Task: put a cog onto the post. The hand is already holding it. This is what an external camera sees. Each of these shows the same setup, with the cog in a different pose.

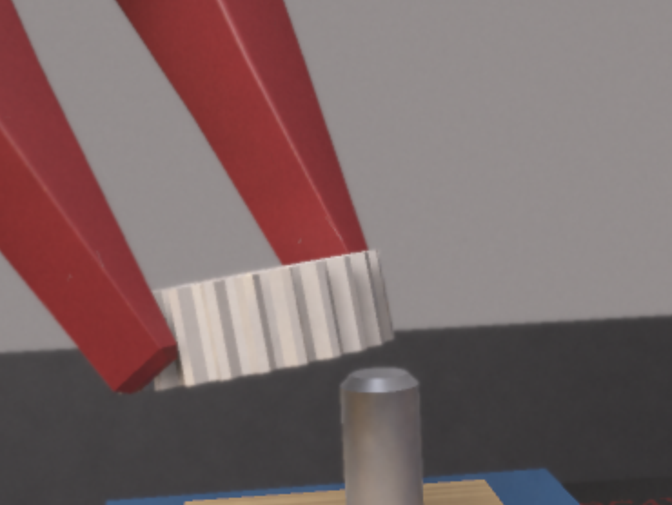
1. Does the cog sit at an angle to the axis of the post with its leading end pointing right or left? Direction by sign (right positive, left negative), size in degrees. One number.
8
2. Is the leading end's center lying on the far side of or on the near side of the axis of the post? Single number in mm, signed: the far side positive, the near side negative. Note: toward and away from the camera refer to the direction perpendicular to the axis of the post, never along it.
-6.3
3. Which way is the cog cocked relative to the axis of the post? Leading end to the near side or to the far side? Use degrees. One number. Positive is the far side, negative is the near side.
-6
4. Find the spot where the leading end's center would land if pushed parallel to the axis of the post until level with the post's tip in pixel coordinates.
[256, 388]
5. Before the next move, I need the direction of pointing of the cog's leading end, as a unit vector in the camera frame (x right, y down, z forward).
[0.18, 0.98, 0.02]

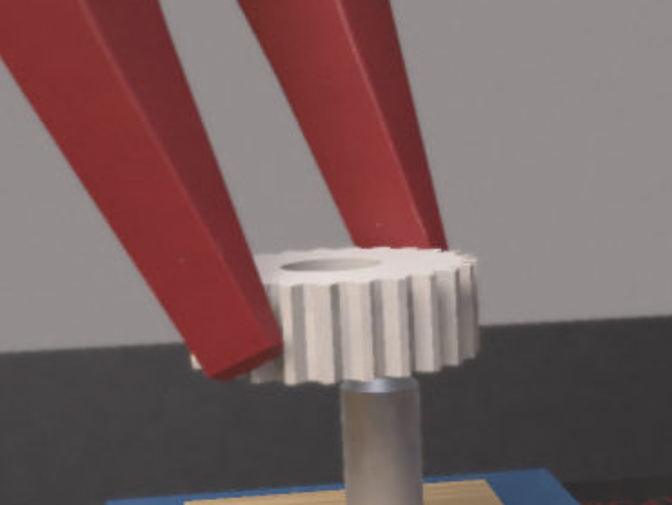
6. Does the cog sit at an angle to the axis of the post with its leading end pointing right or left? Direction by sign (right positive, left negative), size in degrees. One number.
0
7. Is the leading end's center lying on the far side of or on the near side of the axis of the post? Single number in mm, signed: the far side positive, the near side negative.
-8.2
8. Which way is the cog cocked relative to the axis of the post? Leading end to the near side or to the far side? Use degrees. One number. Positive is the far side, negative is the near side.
0
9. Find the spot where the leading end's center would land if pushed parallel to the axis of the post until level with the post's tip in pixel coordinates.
[337, 387]
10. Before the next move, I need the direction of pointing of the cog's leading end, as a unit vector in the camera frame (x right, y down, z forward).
[0.05, 0.99, 0.14]

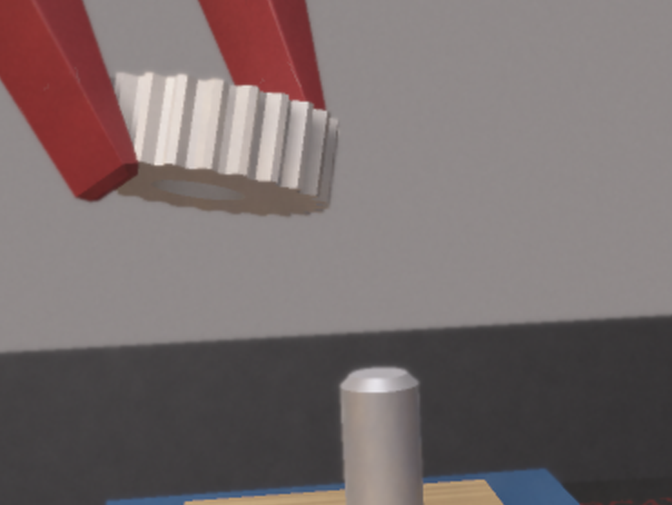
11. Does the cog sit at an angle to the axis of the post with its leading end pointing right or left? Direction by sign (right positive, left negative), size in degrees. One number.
-10
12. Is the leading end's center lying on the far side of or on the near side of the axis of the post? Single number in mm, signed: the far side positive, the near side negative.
11.5
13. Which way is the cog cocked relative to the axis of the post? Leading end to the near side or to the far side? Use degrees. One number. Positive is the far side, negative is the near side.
-14
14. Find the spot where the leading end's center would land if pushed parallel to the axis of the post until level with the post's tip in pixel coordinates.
[208, 367]
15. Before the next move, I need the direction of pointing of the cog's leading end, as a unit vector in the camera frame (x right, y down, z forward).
[-0.13, 0.99, -0.11]

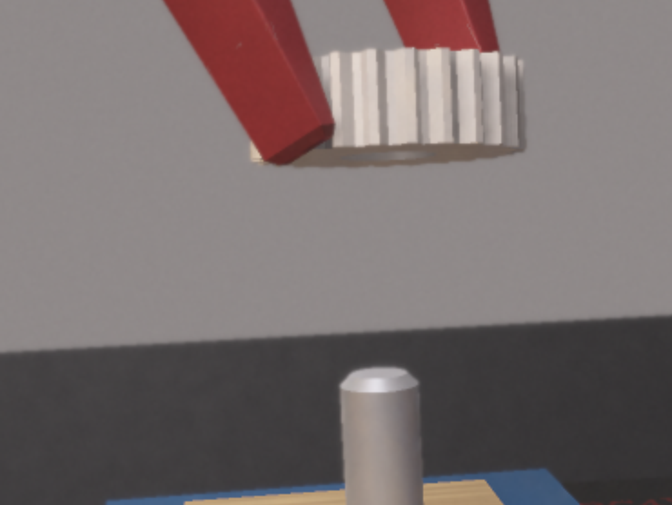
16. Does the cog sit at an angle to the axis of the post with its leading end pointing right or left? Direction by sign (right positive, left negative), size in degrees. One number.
0
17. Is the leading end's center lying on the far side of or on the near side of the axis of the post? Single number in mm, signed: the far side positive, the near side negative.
4.5
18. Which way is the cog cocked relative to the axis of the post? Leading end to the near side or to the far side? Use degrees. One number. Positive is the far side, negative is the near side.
-8
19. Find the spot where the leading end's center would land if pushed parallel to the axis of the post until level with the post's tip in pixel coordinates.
[397, 366]
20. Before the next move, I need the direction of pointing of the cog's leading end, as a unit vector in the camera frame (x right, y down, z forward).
[0.04, 1.00, 0.00]

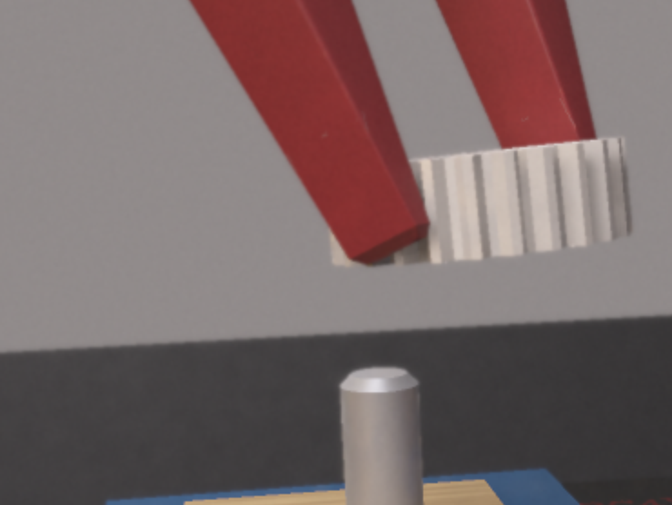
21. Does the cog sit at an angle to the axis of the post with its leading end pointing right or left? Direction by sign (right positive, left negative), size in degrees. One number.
4
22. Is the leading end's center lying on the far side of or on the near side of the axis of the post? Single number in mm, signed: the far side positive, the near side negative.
-13.2
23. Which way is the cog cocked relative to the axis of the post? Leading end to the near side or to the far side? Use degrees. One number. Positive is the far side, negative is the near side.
-3
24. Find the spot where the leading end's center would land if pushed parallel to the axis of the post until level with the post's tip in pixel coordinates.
[486, 389]
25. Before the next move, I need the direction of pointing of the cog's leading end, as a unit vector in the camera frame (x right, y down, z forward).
[0.11, 0.99, 0.08]

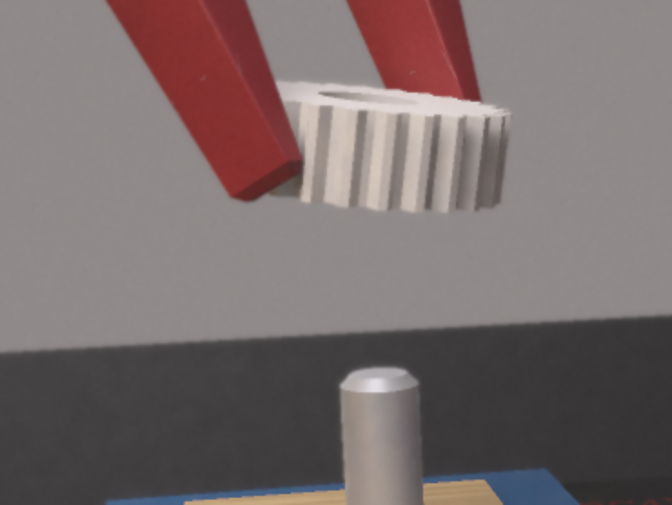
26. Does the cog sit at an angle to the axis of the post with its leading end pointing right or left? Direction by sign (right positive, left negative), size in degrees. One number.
-8
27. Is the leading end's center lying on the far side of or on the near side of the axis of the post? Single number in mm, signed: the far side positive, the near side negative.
-2.2
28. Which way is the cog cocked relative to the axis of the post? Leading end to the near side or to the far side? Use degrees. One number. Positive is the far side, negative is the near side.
4
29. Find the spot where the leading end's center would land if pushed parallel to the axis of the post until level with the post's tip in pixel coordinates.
[368, 376]
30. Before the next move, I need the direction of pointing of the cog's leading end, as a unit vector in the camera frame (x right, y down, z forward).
[-0.09, 0.97, 0.21]

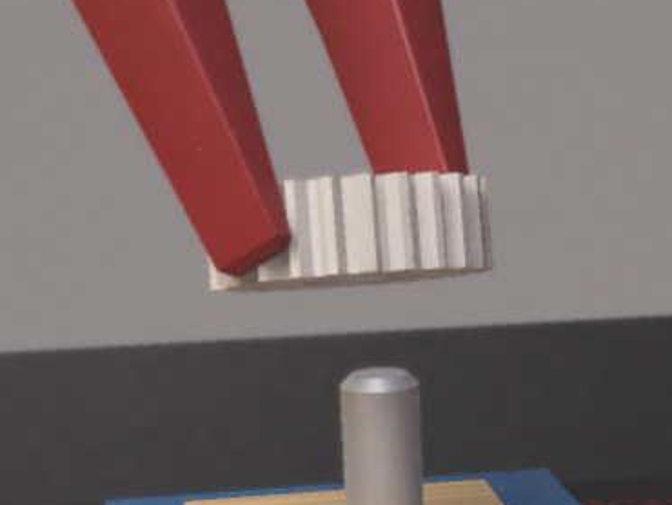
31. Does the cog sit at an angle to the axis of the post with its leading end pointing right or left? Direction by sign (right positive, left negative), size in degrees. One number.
2
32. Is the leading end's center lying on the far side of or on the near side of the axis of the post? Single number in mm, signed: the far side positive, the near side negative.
-4.1
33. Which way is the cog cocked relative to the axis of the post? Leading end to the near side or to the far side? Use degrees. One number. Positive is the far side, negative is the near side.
-11
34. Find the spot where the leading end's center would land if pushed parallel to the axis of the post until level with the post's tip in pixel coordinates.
[356, 380]
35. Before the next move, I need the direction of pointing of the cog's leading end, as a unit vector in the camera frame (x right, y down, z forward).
[0.07, 1.00, -0.05]

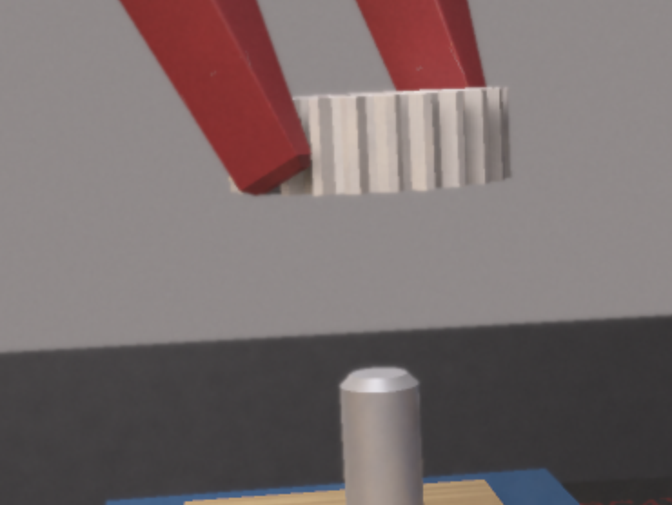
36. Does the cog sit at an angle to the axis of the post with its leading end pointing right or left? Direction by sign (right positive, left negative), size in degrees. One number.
0
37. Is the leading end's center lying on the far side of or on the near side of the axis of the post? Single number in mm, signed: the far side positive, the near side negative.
0.0
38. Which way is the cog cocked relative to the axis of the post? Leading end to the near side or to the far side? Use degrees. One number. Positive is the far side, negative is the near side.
0
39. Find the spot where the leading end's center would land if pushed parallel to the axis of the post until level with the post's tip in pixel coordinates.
[378, 373]
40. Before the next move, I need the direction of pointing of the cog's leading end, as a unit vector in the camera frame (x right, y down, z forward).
[0.05, 0.99, 0.14]
